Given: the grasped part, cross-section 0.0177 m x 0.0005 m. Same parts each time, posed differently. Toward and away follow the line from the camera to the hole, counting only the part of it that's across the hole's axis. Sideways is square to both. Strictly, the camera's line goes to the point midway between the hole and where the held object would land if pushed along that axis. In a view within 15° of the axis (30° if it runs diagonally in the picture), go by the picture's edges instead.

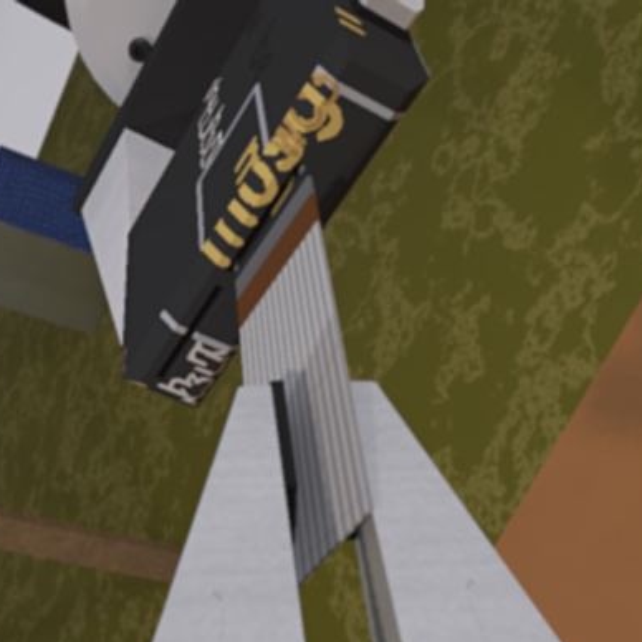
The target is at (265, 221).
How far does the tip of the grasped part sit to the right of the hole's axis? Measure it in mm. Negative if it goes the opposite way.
0.7
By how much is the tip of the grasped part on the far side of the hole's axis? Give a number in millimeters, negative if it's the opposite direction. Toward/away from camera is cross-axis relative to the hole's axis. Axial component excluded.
-2.8
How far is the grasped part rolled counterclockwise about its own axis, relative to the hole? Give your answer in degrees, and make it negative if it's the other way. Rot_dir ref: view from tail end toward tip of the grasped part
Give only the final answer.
0
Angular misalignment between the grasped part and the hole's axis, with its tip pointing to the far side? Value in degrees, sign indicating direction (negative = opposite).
-2
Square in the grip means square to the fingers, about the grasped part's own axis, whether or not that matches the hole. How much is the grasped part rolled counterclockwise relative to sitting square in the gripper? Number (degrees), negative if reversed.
-30
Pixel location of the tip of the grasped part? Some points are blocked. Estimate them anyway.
(272, 231)
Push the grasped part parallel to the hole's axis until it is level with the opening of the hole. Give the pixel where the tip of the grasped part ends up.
(267, 202)
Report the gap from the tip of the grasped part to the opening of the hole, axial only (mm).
7.2

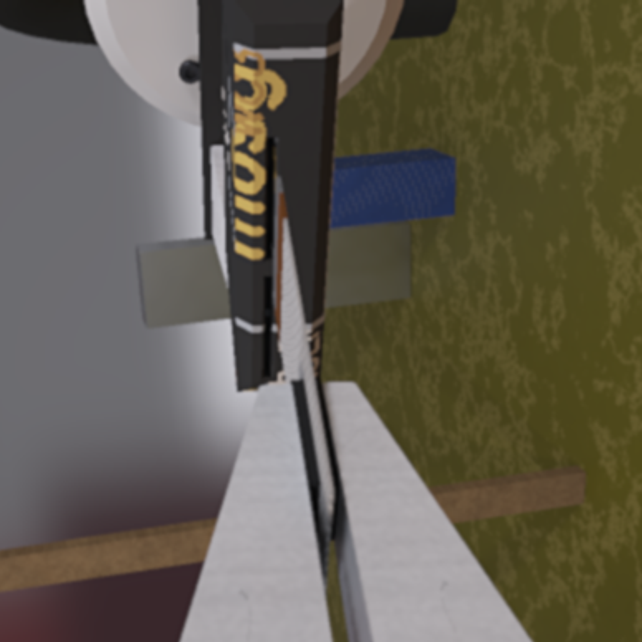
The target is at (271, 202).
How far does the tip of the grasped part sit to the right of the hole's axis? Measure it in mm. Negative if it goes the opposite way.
0.0
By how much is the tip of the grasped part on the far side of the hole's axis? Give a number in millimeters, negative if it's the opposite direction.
0.0
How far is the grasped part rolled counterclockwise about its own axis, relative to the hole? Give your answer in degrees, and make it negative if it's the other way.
0
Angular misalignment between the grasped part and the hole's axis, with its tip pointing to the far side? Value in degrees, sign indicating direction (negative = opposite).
0
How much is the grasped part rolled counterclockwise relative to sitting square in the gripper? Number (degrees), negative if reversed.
0
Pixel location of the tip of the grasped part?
(276, 239)
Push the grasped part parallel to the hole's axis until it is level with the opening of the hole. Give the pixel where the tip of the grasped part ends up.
(271, 202)
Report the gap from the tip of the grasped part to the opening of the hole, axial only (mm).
9.3

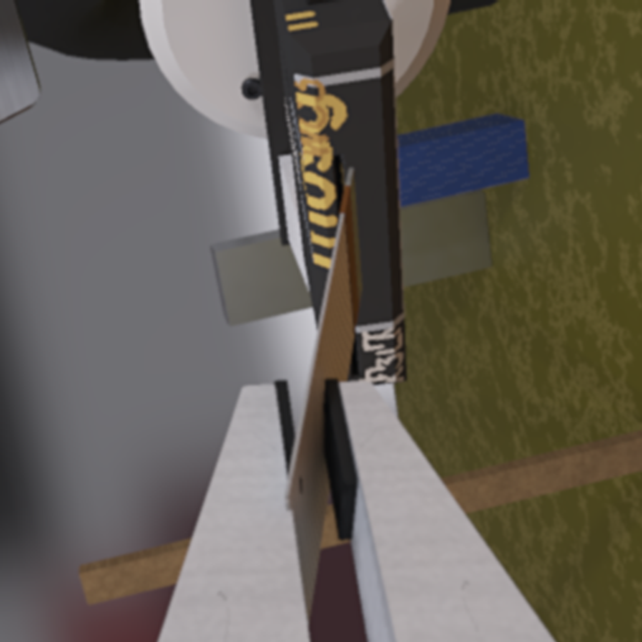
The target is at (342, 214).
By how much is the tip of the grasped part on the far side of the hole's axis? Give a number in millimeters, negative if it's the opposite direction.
-7.6
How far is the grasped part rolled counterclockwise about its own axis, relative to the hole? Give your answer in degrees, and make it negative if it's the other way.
0
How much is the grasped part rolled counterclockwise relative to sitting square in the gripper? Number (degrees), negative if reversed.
8
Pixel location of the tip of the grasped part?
(355, 230)
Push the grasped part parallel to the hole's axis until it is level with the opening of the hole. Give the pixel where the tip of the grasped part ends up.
(338, 166)
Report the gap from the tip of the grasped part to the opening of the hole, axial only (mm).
17.0

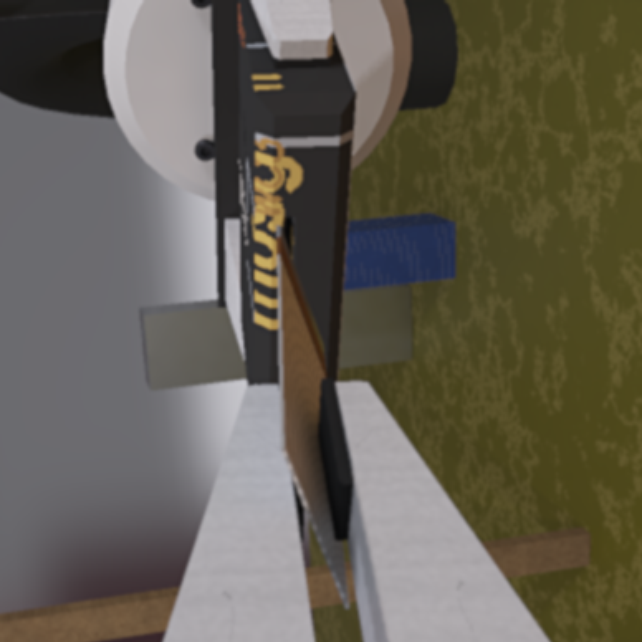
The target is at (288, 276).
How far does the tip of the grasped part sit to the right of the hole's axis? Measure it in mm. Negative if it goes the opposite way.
1.3
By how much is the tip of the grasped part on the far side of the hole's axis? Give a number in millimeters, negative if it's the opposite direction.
-5.5
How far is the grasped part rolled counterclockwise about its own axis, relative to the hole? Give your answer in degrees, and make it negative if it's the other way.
20
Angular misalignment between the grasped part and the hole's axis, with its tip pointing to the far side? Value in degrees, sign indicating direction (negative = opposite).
9
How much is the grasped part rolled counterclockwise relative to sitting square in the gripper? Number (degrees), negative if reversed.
19
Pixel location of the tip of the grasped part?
(300, 286)
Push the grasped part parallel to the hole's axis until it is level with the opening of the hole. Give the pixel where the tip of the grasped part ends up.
(291, 240)
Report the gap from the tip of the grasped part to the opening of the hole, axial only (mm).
12.5

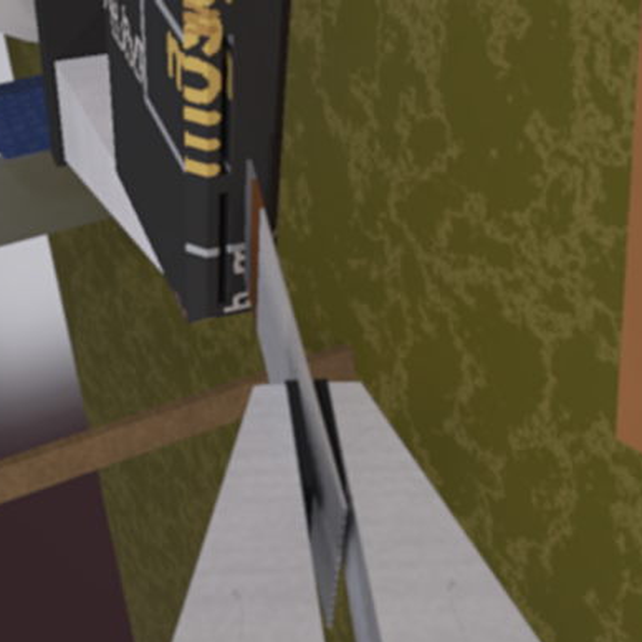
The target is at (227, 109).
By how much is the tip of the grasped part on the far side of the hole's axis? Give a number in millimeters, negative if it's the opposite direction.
11.1
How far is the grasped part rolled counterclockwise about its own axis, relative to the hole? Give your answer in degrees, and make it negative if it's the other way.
1
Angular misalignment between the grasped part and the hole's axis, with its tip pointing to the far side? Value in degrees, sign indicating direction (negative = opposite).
5
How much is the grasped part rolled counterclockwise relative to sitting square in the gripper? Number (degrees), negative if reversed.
-1
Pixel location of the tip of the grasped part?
(247, 221)
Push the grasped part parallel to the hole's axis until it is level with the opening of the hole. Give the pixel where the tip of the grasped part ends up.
(230, 193)
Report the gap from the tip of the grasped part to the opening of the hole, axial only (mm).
6.4

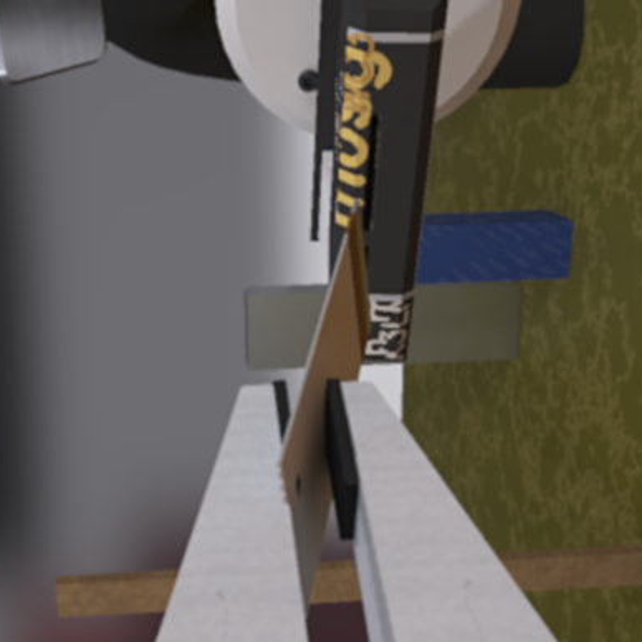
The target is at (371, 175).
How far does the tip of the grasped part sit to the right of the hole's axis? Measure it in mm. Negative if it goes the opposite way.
-1.8
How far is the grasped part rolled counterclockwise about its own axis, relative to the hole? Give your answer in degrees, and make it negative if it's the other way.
9
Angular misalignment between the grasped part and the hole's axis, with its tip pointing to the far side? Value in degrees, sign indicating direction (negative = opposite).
4
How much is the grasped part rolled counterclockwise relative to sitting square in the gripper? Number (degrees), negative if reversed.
9
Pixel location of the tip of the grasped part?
(363, 263)
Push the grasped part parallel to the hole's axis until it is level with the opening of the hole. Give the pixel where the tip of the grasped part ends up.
(358, 175)
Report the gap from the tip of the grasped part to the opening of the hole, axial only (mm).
25.2

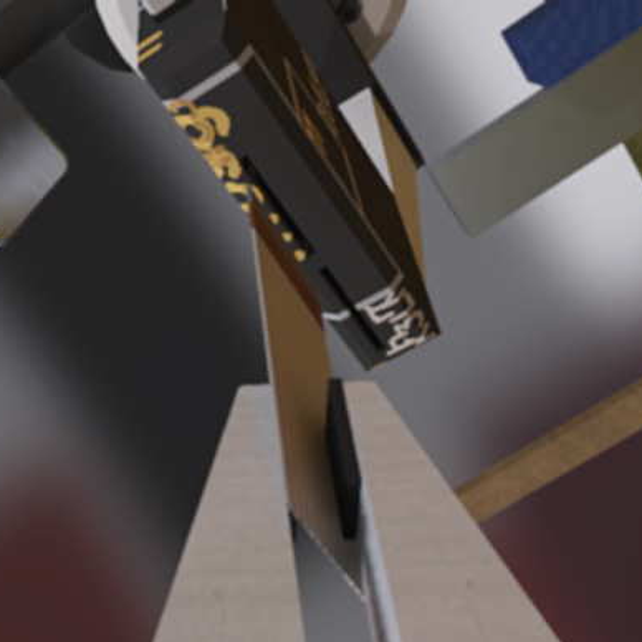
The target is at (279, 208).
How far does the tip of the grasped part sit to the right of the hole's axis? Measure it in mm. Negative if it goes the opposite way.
-0.3
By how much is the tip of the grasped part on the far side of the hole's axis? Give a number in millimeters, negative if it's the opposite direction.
-2.1
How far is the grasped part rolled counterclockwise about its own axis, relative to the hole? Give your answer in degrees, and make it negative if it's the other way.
-3
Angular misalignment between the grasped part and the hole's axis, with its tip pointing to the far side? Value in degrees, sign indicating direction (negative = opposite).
1
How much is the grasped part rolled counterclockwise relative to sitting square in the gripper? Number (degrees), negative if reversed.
30
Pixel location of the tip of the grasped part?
(282, 238)
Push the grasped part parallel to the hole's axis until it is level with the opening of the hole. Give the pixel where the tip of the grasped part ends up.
(274, 195)
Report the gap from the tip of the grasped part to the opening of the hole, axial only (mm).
10.5
